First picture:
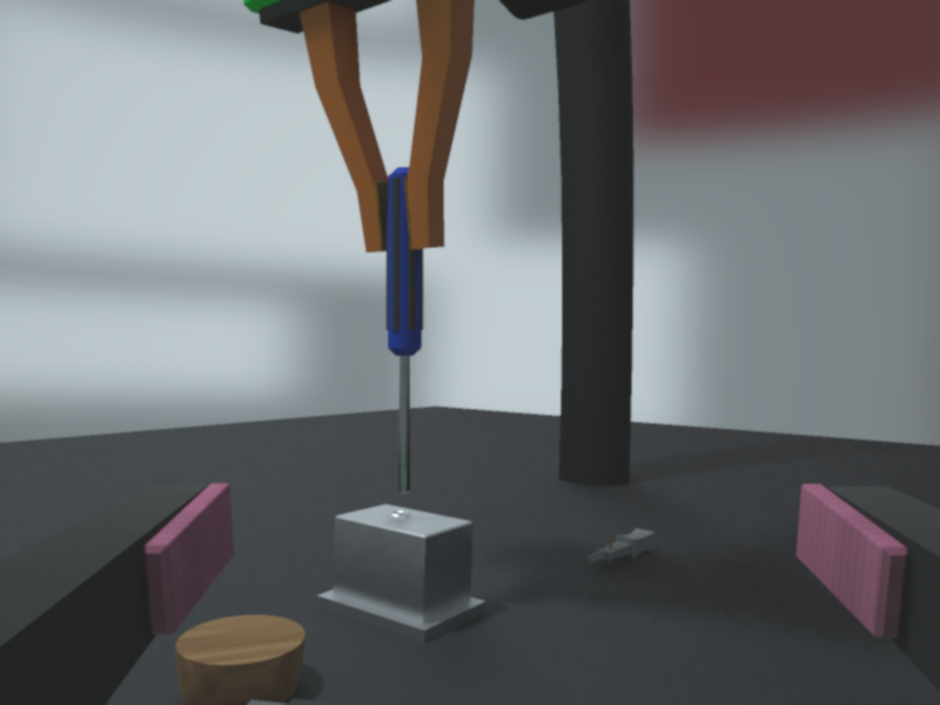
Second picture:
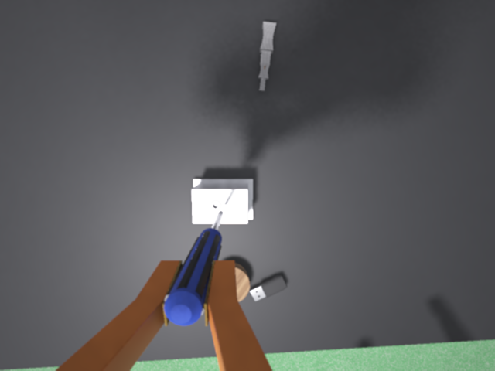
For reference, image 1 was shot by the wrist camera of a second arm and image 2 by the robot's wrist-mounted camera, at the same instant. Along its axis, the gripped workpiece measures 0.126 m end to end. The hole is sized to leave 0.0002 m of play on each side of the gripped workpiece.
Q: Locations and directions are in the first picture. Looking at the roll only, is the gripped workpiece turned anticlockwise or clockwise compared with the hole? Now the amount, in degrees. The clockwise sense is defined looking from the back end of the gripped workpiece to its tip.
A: Hard to tell from this view: probably between 29° clockwise and 14° anticlockwise. A closer look or another angle would help.

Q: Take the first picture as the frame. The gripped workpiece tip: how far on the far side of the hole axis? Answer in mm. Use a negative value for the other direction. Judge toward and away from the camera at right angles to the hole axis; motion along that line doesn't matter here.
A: -6.1

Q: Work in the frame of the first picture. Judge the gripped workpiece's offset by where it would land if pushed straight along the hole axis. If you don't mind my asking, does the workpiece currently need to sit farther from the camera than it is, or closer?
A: farther

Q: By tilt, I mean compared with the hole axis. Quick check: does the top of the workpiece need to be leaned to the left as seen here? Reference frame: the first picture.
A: No.

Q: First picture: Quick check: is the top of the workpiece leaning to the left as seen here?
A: Yes.
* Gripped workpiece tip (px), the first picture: (404, 491)
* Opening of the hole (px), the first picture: (399, 512)
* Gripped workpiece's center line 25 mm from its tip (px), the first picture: (404, 428)
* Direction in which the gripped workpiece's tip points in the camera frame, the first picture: [0.00, 1.00, 0.02]
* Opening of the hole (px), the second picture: (215, 206)
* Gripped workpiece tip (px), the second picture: (221, 212)
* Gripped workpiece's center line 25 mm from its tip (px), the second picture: (217, 222)
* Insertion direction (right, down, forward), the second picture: [0.00, -0.14, 0.99]
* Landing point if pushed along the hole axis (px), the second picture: (222, 210)
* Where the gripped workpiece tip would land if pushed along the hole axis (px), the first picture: (403, 516)
